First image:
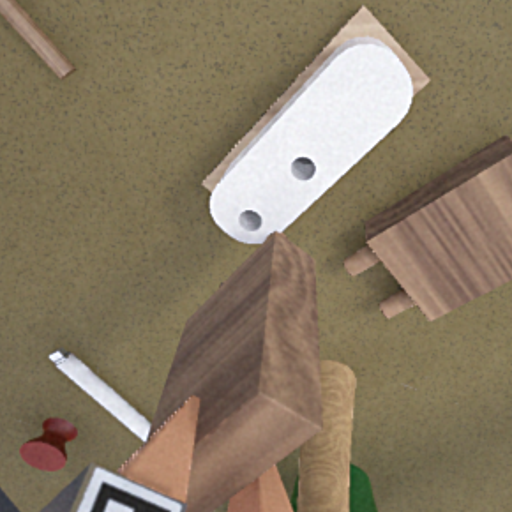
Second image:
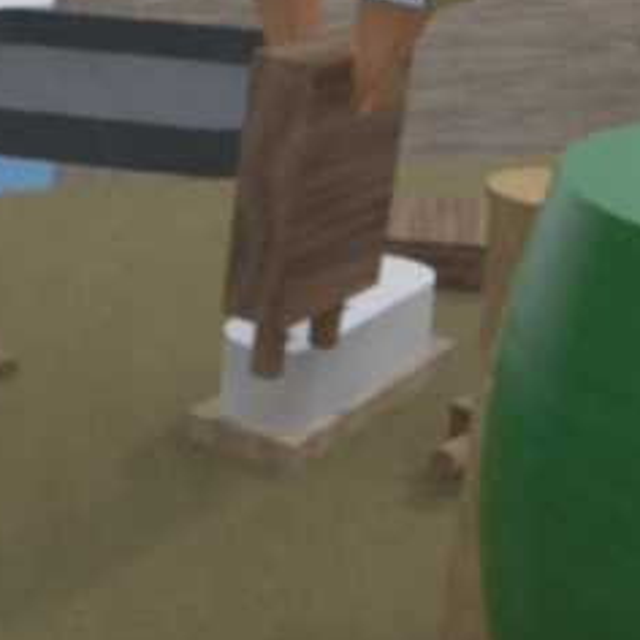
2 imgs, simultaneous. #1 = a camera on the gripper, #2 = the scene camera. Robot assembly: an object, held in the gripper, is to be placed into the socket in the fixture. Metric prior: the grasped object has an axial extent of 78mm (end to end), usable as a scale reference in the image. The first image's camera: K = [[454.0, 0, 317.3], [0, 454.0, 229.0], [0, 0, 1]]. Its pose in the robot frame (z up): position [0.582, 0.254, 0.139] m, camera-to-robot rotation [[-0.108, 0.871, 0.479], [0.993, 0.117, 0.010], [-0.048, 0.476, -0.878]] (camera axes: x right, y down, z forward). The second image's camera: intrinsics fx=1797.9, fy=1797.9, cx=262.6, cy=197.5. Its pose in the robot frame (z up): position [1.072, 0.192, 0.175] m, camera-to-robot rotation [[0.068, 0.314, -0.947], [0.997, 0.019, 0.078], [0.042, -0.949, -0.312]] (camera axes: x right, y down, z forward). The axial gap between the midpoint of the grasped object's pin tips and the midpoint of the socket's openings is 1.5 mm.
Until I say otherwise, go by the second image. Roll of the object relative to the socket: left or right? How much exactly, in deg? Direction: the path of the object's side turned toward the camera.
1° right
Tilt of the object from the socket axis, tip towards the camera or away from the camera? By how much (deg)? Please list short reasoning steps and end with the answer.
Tip at (294, 358)
50 mm back along its center line: (321, 161)
If it were straight, that would be at (305, 160)
The difference has a component of 1.0 px away from the camera
At about 1.25 px/mm, that's 1.0 / 1.25 = 0.8 mm
Its tail end leans asin(0.8 / 50) = 1° that way, so its tip points towards the camera
Answer: 1° towards
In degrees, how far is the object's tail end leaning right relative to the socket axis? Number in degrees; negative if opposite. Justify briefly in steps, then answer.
Tip at (294, 358)
50 mm back along its center line: (321, 161)
If it were straight, that would be at (305, 160)
The difference has a component of 16.5 px right
At about 4.29 px/mm, that's 16.5 / 4.29 = 3.8 mm
Its tail end leans asin(3.8 / 50) = 4° that way, so its tip points left
Answer: 4
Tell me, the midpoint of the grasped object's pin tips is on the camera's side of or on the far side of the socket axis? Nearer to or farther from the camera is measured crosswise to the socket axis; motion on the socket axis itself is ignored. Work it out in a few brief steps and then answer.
The second image: tip at (294, 358), socket at (309, 321)
The first image: tip at (253, 265), socket at (275, 195)
Let g be the gap along the axis, d the offset away from the second image's camera, and s the offset to the right in the second image
s ≈ -3.2 mm
In the second image it looks -9.1 mm out along the axis: 0.93 g + 0.37 d = -9.1
In the first image it looks 26.2 mm out along the axis: 0.43 g - 0.9 d - 0.09 s = 26.2
Solving: g = 1.4 mm, d = -28.1 mm
Answer: Camera's side
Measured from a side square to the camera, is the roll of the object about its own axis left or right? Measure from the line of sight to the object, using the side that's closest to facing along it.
Left
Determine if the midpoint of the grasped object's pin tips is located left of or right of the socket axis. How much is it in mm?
3.2 mm left
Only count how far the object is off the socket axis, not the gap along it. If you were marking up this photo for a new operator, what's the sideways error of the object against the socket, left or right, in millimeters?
Left, 3.2 mm
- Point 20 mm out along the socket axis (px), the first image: (267, 223)
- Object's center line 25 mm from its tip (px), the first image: (245, 309)
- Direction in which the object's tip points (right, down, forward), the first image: [-0.03, -0.48, 0.88]
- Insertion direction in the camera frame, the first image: [0.05, -0.48, 0.88]
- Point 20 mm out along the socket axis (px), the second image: (313, 248)
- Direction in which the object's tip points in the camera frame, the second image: [-0.12, 0.95, 0.30]
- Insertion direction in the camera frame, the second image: [-0.04, 0.95, 0.31]
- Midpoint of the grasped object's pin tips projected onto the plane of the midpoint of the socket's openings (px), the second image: (294, 364)
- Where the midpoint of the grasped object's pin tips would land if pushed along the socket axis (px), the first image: (253, 263)
